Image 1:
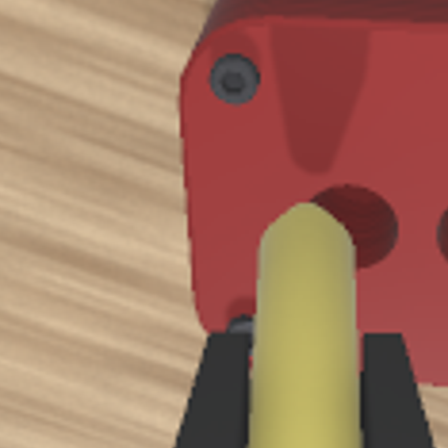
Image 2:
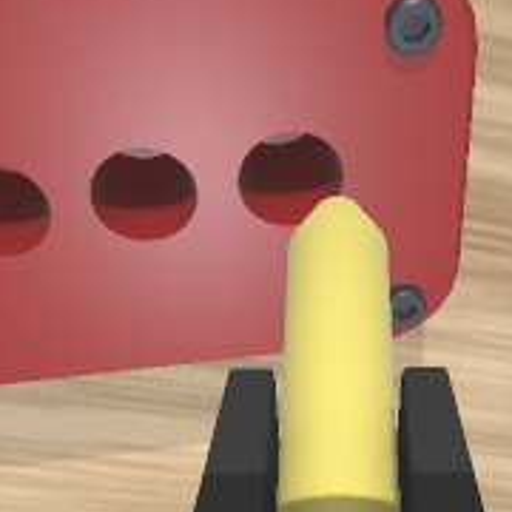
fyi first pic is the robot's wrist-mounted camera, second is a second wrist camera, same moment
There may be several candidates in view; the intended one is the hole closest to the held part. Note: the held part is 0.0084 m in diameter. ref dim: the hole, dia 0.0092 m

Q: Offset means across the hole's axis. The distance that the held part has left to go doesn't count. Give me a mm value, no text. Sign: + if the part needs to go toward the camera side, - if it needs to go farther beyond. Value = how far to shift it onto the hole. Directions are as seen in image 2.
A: 2.5

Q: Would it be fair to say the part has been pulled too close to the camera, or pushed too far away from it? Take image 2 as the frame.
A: pushed

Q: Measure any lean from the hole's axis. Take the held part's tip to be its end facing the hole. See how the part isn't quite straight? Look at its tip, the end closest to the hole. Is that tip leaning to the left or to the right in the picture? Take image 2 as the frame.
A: Right

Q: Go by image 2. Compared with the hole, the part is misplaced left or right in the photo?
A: Right

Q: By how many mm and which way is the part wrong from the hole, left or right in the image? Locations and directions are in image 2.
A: 3.4 mm right
